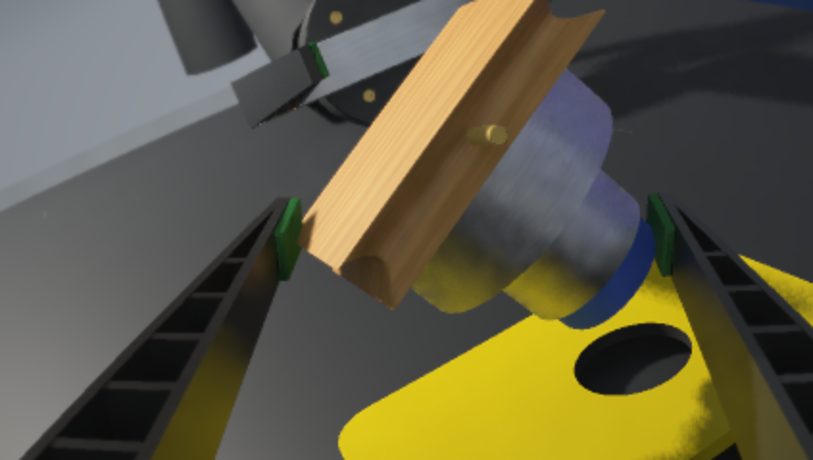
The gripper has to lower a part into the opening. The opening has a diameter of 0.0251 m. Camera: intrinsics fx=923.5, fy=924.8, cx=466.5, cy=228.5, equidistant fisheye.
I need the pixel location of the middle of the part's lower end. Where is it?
x=610, y=277
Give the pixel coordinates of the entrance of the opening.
x=632, y=357
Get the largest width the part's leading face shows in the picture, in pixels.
124 px
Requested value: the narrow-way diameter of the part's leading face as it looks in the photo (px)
56 px
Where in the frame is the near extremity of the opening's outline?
x=641, y=392
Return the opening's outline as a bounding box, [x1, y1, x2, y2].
[574, 322, 692, 395]
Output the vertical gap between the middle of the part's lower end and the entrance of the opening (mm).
22 mm
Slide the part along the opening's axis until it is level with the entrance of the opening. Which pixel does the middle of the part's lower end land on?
x=635, y=371
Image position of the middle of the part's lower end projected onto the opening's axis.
x=607, y=264
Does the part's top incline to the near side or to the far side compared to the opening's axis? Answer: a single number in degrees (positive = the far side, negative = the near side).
-4
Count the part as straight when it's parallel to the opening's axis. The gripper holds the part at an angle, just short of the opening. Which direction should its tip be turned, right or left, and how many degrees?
Left, 31 degrees
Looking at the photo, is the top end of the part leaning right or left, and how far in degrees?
Left, 31°
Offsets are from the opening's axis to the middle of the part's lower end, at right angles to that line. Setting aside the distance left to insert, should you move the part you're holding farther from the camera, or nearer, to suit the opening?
Farther
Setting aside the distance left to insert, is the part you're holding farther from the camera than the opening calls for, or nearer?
Nearer
